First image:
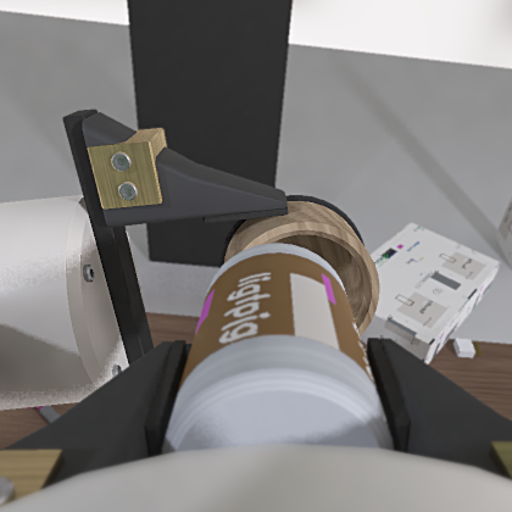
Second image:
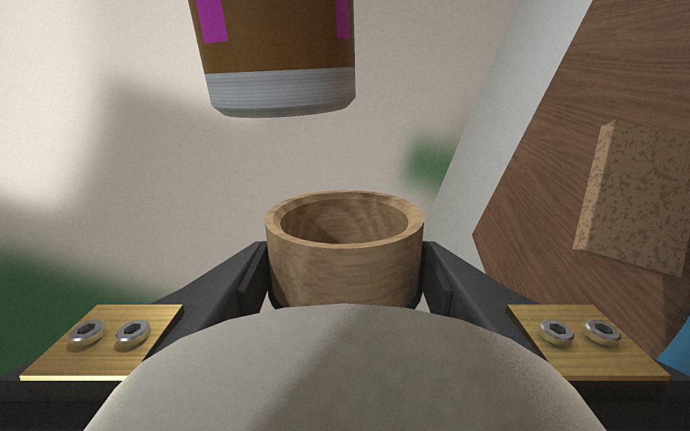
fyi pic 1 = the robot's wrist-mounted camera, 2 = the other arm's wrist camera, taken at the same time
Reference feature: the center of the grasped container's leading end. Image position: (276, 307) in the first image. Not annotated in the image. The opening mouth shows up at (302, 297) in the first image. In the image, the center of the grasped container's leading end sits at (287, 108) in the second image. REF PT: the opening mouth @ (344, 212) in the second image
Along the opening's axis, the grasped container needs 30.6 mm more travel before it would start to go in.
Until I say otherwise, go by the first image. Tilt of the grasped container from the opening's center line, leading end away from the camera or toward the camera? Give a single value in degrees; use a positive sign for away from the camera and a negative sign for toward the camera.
+2
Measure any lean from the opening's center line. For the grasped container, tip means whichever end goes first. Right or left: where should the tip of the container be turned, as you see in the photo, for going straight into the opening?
left
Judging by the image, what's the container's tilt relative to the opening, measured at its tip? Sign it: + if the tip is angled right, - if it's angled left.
4°
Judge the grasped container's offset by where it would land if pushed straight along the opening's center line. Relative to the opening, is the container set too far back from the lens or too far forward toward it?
Too far forward toward the lens, 14.7 mm.
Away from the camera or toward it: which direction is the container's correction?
Away from the camera.
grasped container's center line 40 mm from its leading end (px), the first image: (277, 409)
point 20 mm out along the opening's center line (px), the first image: (312, 330)
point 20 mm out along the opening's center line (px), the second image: (343, 146)
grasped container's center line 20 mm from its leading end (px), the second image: (275, 10)
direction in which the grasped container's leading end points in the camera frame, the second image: [0.04, 0.90, 0.44]
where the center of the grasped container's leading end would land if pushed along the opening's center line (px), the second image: (295, 224)
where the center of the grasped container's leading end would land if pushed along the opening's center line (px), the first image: (267, 260)
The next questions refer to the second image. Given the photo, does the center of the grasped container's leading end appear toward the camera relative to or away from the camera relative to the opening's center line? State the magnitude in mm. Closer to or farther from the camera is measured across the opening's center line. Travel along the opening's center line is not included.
toward, 8.2 mm
